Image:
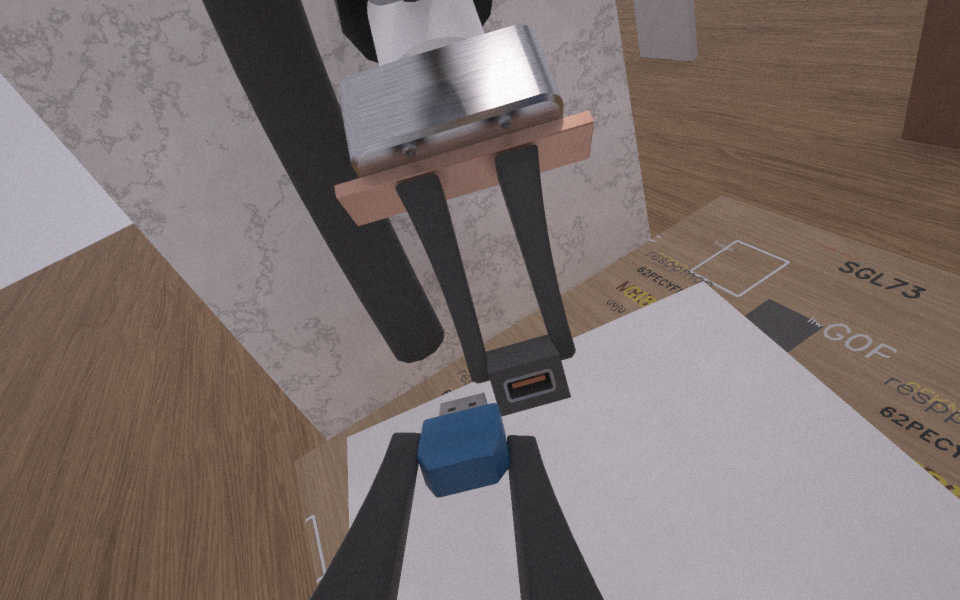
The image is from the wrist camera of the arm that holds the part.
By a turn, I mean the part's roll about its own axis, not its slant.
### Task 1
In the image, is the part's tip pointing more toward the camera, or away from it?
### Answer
Away
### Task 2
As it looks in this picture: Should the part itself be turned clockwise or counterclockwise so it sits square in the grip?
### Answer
Clockwise
